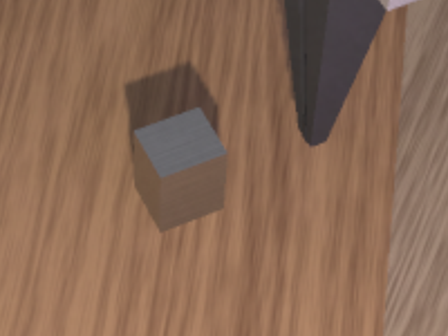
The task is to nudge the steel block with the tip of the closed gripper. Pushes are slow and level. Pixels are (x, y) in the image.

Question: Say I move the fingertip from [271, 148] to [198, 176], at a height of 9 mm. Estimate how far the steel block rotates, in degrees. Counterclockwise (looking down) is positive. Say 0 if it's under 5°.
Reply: 0

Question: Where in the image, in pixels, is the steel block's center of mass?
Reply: [179, 170]

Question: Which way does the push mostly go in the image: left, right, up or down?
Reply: left
